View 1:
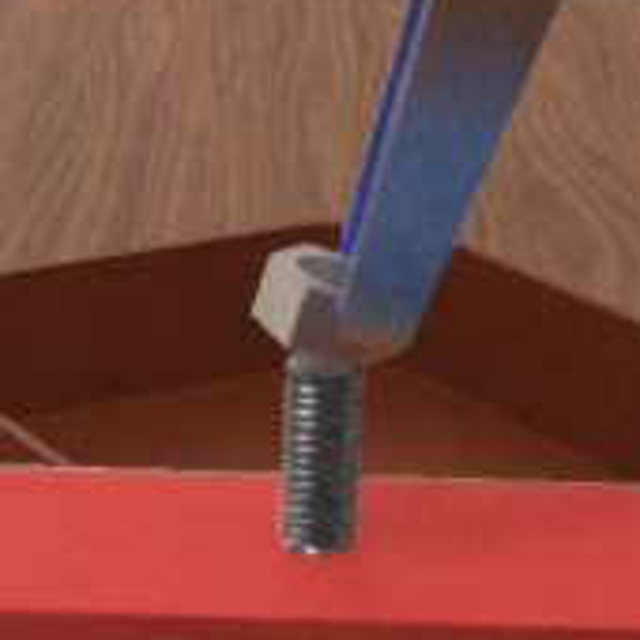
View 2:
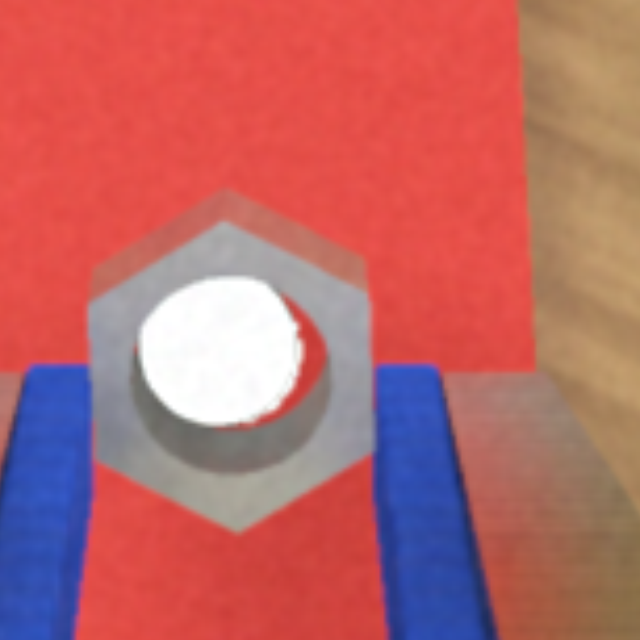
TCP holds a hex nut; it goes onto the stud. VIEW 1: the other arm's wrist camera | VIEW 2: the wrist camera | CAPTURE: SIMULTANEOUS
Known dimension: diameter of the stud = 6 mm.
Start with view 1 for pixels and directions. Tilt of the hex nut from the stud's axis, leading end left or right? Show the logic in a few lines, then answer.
Leading end at (321, 338)
10 mm back along its center line: (364, 214)
If it were straight, that would be at (326, 207)
The difference has a component of 37.8 px right
At about 13.86 px/mm, that's 37.8 / 13.86 = 2.7 mm
Its rear end leans asin(2.7 / 10) = 16° that way, so its leading end points left
So: left
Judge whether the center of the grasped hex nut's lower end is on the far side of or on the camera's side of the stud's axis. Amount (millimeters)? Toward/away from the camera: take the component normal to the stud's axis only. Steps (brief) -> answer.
Leading end at (321, 338), stud at (325, 360)
Gap along the axis ≈ 1.6 mm
Pushed straight on, it lands at (320, 358)
Its miss has a component of 2.4 px away from the camera
Scale that way ≈ 4.57 px/mm
Offset = 2.4 / 4.57 = 0.5 mm
So: far side, 0.5 mm
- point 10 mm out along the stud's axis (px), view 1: (330, 230)
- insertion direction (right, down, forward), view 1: [-0.03, 0.93, 0.38]
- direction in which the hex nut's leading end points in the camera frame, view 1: [-0.30, 0.88, 0.38]
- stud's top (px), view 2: (217, 346)
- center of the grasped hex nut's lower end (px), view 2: (232, 336)
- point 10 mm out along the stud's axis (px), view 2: (216, 349)
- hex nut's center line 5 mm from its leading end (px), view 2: (231, 377)
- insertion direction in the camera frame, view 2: [0.02, 0.11, 0.99]
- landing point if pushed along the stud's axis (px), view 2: (231, 335)
